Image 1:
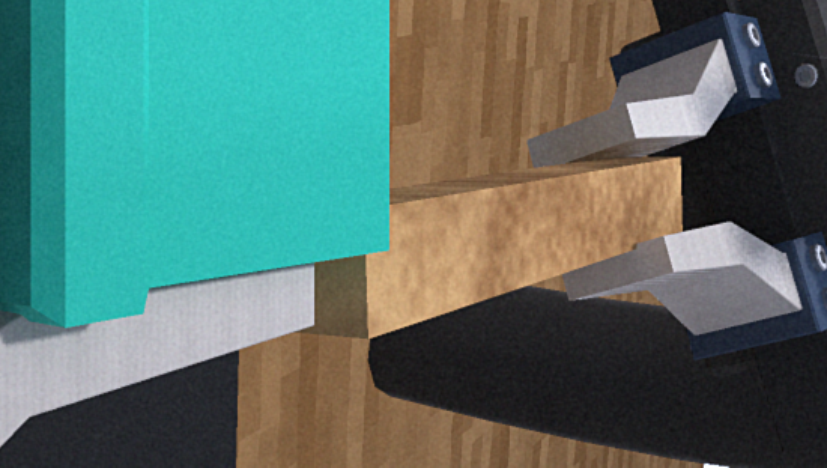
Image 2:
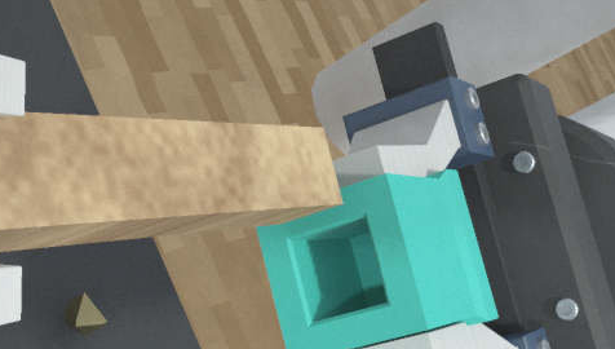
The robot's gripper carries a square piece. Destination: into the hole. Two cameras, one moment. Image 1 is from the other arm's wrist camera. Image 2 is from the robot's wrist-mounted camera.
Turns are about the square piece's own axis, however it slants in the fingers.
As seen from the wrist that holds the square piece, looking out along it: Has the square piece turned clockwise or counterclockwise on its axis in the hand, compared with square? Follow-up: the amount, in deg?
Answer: Counterclockwise, 17°

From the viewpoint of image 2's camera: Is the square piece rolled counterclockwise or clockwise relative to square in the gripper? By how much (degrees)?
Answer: Counterclockwise, 17°

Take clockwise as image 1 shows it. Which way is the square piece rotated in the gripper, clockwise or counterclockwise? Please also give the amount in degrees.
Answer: Clockwise, 17°

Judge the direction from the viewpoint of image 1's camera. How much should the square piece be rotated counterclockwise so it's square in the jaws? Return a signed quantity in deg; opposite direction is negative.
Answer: 17
